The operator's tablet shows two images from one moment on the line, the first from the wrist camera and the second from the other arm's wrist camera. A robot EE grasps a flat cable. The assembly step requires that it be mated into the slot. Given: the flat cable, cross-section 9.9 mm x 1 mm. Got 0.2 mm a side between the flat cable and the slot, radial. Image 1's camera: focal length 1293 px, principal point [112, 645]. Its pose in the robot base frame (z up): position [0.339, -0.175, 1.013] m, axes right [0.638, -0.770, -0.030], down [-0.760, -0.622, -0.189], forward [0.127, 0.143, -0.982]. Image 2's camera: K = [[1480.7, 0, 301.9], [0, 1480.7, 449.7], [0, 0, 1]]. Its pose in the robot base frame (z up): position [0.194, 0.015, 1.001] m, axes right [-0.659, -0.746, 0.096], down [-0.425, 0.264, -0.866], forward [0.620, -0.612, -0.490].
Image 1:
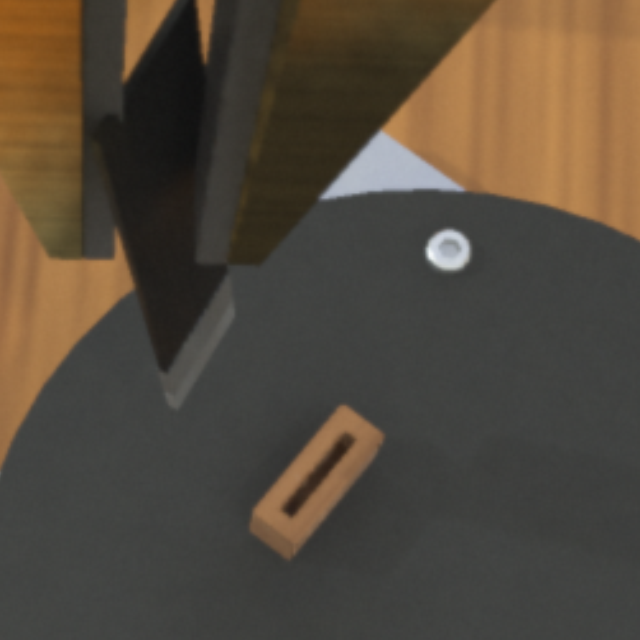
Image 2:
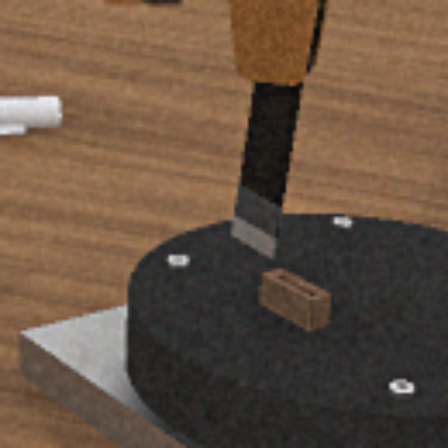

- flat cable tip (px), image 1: [201, 360]
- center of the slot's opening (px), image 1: [319, 473]
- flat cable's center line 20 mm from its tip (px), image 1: [184, 273]
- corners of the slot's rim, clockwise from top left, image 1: [346, 429], [358, 438], [292, 517], [280, 508]
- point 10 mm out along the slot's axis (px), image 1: [333, 437]
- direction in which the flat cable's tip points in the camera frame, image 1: [0.13, 0.11, 0.99]
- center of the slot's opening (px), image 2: [296, 284]
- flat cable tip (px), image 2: [252, 245]
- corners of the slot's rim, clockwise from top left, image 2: [275, 275], [281, 273], [317, 293], [311, 295]
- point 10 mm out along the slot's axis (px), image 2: [301, 234]
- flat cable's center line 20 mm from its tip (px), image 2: [269, 142]
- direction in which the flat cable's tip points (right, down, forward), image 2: [-0.16, 0.80, 0.58]
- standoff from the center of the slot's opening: 11 mm
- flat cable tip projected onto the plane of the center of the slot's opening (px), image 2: [247, 303]
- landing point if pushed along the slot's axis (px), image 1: [197, 406]
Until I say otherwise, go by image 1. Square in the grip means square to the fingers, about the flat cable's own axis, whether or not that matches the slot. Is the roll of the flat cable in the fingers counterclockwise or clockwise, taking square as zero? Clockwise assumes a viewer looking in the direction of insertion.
clockwise
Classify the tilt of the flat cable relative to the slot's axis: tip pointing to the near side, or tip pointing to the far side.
far side
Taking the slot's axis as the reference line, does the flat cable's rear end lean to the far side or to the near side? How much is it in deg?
6 degrees to the near side
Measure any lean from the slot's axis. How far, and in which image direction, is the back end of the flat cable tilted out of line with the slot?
5° to the left
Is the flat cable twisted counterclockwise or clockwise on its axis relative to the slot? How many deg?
8 degrees counterclockwise
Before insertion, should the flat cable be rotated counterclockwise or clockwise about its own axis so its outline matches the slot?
clockwise
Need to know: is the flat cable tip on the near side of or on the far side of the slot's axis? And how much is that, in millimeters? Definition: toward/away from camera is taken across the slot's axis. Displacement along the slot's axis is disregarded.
4 mm to the far side
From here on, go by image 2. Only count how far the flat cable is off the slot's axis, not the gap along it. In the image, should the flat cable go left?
No
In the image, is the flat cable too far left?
Yes
